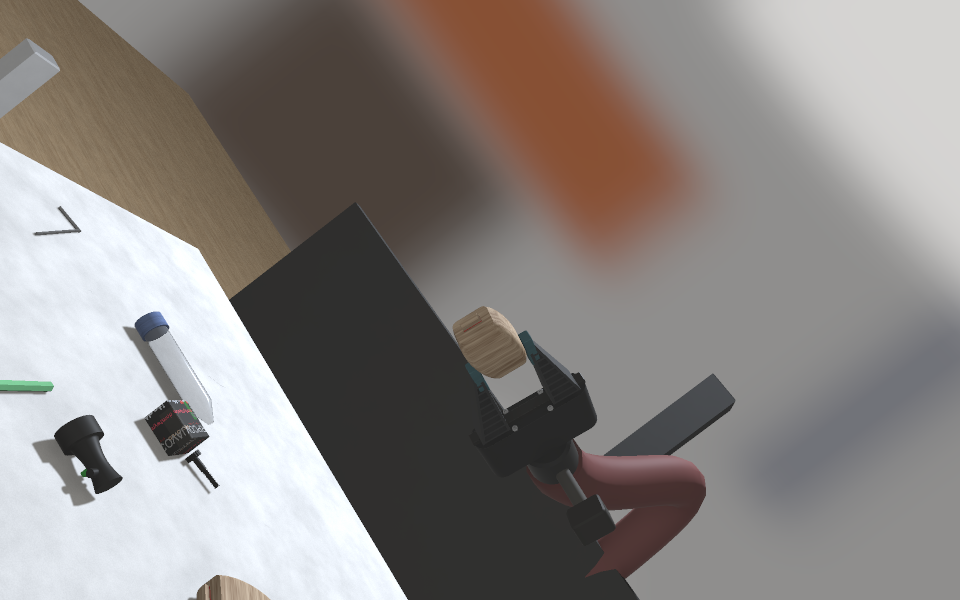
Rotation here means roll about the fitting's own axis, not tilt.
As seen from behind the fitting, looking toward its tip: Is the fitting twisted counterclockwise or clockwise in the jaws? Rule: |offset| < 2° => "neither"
Counterclockwise
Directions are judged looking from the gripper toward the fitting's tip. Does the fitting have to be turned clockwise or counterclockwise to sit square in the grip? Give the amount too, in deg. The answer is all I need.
Clockwise, 5°
